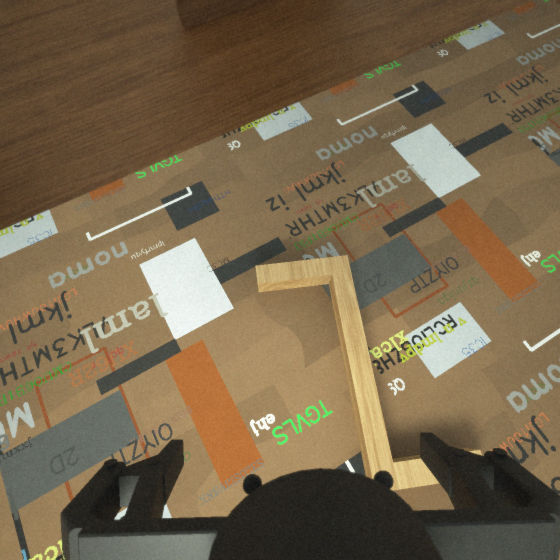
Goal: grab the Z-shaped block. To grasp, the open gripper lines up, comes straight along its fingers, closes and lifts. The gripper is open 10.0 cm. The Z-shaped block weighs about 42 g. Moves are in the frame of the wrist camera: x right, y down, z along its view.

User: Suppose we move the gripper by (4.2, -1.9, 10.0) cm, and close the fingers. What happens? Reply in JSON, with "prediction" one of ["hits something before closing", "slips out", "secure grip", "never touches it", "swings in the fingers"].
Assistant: {"prediction": "secure grip"}

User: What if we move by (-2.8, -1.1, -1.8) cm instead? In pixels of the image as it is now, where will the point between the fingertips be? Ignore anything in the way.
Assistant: (230, 443)

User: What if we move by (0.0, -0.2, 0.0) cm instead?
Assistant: (302, 444)
